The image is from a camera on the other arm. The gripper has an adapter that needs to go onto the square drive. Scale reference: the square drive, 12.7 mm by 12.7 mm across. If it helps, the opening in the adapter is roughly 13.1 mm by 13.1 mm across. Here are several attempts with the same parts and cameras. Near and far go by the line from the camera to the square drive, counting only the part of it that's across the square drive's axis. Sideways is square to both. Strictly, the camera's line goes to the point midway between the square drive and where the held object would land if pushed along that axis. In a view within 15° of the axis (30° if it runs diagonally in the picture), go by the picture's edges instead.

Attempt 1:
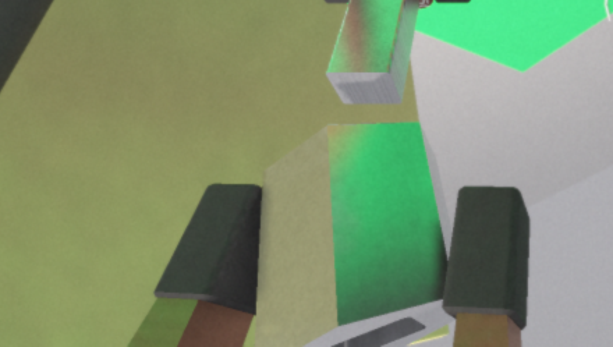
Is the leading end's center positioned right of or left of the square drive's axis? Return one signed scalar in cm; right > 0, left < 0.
0.17

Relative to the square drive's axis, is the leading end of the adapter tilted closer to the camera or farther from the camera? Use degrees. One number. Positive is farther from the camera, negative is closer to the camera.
8

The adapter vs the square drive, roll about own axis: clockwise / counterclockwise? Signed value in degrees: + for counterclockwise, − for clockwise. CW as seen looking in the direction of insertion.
3

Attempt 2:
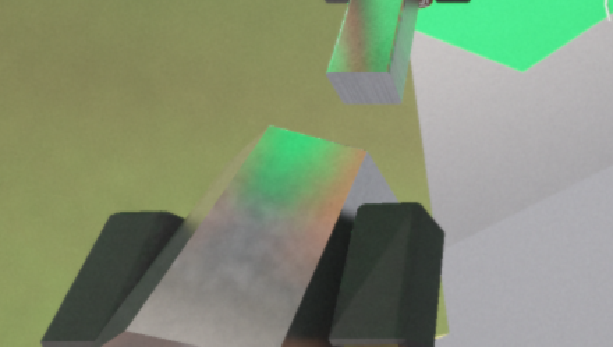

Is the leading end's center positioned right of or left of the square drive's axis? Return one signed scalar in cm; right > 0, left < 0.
-0.41

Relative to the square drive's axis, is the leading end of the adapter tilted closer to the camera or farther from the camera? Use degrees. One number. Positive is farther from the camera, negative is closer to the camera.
13

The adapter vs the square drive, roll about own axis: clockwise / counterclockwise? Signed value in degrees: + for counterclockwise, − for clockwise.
14

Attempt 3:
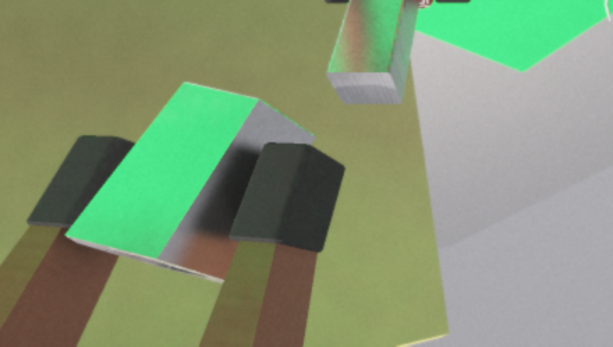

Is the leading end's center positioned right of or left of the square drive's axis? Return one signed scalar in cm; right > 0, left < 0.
-1.99

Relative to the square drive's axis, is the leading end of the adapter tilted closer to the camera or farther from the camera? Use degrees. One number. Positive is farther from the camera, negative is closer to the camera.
-5

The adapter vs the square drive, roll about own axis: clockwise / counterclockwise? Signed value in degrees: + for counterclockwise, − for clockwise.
25

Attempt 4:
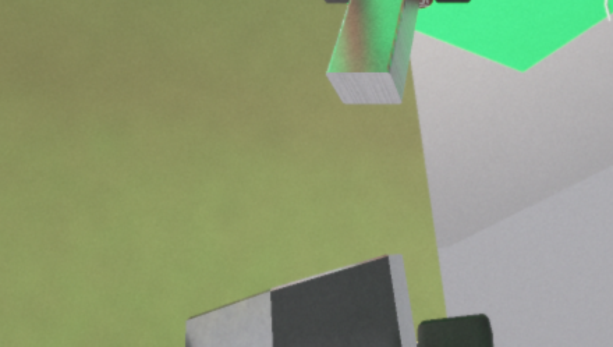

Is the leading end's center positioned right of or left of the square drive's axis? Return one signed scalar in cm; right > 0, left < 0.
-0.14

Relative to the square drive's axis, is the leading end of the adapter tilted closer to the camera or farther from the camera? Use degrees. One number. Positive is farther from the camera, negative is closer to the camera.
-6

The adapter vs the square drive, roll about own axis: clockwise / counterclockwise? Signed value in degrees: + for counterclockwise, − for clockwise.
-3
